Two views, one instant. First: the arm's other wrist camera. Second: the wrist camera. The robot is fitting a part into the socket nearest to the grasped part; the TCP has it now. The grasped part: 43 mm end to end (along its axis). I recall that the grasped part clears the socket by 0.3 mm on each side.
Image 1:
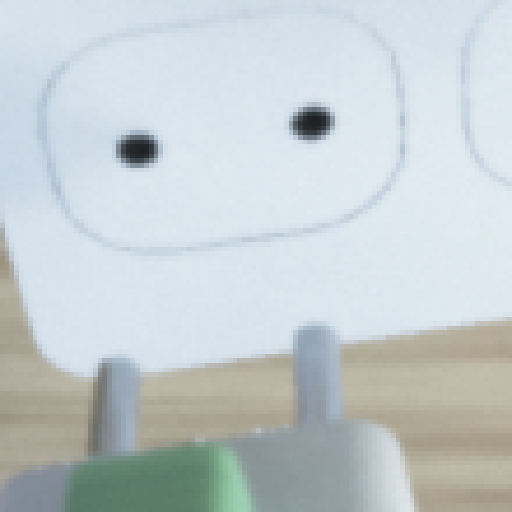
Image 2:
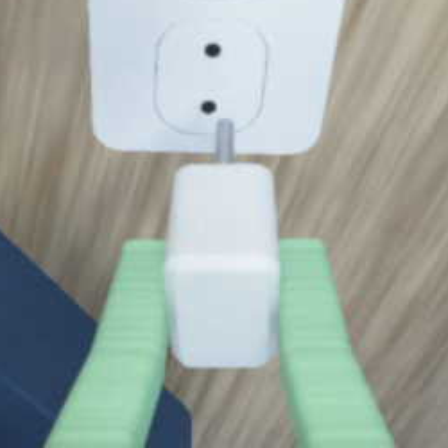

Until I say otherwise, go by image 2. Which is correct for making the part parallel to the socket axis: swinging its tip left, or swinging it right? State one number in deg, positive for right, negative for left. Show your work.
Tip at (225, 153)
30 mm back along its center line: (223, 259)
If it were straight, that would be at (233, 251)
The difference has a component of 10.0 px left
At about 5.01 px/mm, that's 10.0 / 5.01 = 2.0 mm
Its back end leans asin(2.0 / 30) = 4° that way, so its tip points right
So: -4

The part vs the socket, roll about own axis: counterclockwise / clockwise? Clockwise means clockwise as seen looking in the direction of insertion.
counterclockwise

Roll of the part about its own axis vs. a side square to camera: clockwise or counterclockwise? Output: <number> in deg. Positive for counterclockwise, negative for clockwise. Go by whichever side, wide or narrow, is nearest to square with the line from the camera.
2

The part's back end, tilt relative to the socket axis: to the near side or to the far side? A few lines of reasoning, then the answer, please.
If it were straight, the part would be seen about 39° from end-on
It's seen about 44° from end-on
Its back end leans 44 - 39 = 5° to the far side, so its tip points to the near side
So: far side

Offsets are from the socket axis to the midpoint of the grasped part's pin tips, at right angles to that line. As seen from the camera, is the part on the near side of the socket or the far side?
far

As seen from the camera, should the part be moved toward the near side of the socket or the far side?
near

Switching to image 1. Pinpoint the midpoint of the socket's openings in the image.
(225, 136)

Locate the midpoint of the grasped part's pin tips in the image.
(216, 353)

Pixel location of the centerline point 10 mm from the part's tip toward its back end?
(214, 433)

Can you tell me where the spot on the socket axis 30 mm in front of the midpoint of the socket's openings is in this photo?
(251, 340)

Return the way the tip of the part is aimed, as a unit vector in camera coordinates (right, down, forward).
[0.00, -0.52, 0.86]

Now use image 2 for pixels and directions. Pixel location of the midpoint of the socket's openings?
(210, 79)

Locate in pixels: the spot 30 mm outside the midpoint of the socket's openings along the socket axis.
(213, 147)

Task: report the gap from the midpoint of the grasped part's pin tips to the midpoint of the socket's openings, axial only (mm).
27.8 mm

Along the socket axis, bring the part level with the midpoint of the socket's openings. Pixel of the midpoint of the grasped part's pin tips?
(221, 90)

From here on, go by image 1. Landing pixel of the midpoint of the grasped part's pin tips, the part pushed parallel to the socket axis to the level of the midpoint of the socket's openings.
(197, 164)

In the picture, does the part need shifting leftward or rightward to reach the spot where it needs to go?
It needs shifting rightward.

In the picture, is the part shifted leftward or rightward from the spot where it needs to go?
It's shifted leftward.
